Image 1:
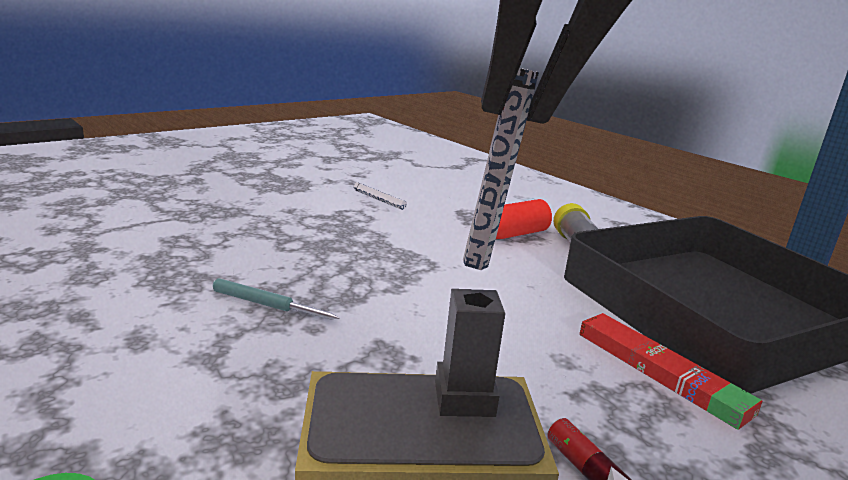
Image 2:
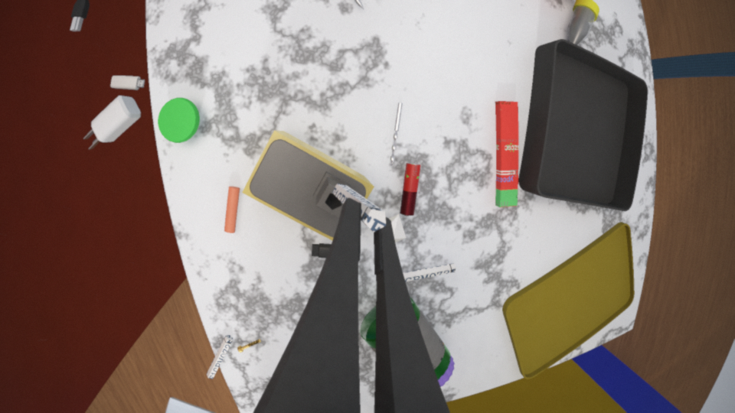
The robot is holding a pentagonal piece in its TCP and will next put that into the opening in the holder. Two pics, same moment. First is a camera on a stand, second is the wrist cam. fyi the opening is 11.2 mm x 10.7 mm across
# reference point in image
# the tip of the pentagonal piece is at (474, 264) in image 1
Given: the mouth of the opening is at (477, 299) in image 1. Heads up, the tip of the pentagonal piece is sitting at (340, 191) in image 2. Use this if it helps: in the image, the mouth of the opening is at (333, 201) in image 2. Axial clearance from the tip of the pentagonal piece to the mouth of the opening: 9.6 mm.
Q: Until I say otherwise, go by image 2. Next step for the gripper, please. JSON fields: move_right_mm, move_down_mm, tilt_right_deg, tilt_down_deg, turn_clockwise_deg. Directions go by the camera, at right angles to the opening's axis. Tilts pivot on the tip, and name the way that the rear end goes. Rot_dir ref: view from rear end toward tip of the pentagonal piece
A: {"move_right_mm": -3.7, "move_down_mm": 8.1, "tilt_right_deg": -9, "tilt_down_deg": 0, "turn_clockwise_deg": 0}
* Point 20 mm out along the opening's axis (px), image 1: (484, 249)
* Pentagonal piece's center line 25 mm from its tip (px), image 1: (491, 199)
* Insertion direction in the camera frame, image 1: [-0.08, 0.92, 0.39]
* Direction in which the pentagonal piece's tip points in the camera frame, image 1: [-0.21, 0.93, 0.31]
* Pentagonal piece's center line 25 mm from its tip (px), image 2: (350, 199)
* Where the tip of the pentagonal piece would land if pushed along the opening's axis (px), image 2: (339, 188)
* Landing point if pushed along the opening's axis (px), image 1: (471, 288)
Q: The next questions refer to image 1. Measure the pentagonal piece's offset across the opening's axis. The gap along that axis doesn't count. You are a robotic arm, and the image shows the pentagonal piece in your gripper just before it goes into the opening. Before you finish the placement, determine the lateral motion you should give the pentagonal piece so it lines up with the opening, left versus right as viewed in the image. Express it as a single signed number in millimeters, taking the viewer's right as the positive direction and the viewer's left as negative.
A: +2.7 mm
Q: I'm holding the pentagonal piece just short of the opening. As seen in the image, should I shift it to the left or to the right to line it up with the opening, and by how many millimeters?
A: To the right, 2.7 mm
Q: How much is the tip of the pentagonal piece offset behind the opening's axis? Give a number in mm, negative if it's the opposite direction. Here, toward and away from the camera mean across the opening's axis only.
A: 8.5
